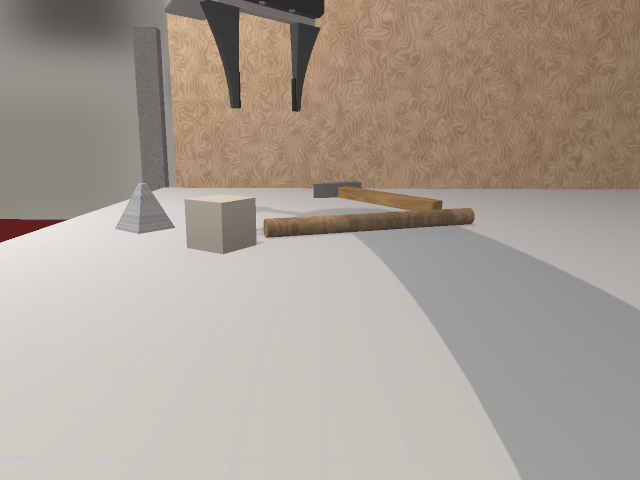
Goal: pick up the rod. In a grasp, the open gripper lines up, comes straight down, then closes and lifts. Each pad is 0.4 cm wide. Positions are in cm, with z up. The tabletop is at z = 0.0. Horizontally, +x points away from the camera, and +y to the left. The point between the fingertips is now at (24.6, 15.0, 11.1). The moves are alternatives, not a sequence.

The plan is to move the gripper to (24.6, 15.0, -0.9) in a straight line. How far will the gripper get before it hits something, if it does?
About 7.2 cm

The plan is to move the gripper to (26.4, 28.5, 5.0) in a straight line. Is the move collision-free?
Yes

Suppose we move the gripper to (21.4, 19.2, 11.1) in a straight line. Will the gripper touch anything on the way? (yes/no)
no

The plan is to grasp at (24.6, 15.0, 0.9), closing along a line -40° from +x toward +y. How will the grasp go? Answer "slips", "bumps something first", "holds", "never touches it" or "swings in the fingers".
bumps something first

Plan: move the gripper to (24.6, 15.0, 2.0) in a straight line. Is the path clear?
No.

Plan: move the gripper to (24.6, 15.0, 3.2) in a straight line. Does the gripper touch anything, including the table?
Yes

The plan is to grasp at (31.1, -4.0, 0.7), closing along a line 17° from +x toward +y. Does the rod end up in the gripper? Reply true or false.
true

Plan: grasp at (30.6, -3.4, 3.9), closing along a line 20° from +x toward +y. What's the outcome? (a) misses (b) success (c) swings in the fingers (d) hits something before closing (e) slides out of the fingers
a

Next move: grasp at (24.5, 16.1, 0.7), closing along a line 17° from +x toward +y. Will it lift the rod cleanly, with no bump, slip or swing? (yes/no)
no

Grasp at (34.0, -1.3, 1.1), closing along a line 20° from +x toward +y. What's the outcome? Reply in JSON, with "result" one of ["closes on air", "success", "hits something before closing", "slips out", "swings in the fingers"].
{"result": "hits something before closing"}

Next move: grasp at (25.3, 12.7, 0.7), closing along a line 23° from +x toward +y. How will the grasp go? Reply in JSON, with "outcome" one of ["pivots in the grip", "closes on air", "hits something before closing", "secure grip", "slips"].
{"outcome": "secure grip"}

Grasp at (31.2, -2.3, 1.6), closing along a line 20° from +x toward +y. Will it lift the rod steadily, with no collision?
No

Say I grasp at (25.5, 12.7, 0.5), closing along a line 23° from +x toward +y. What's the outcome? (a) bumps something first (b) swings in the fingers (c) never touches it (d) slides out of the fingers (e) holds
e
